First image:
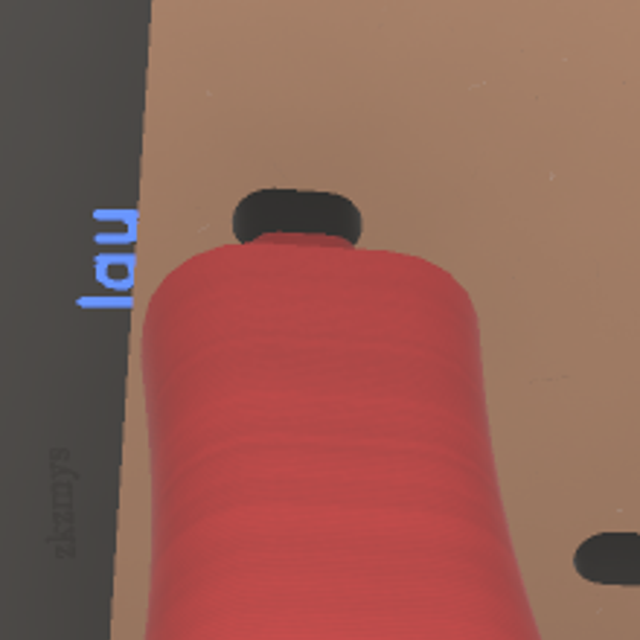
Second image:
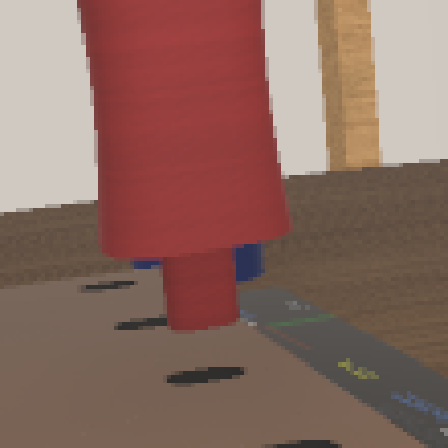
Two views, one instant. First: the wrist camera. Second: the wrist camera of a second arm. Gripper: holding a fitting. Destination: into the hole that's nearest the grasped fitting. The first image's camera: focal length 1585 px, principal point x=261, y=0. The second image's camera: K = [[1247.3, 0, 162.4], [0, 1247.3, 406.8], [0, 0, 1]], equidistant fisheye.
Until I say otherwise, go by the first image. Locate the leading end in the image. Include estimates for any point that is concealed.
x=301, y=261
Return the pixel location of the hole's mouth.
x=297, y=224
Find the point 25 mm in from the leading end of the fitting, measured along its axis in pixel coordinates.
x=314, y=398
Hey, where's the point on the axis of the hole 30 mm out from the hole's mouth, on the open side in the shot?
x=302, y=387
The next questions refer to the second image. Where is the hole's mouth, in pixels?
x=205, y=374
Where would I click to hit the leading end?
x=204, y=323
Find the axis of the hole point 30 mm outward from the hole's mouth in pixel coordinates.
x=192, y=223
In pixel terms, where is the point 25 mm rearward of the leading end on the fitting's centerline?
x=190, y=195
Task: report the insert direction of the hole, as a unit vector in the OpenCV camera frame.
[0.09, 0.95, 0.28]
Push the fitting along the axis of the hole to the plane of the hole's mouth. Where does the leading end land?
x=208, y=377
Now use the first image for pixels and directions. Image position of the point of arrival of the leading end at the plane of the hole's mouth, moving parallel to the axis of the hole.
x=299, y=208
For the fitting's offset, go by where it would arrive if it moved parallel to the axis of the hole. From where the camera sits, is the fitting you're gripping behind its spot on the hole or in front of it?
In front
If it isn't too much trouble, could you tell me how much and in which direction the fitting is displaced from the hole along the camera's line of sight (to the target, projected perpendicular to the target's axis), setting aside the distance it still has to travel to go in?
2.3 mm toward the camera
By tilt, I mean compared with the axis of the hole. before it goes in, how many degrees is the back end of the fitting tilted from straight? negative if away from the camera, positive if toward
+3°
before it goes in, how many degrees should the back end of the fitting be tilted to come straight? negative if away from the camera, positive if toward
-3°
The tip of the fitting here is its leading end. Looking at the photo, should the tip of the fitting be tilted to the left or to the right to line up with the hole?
To the right.
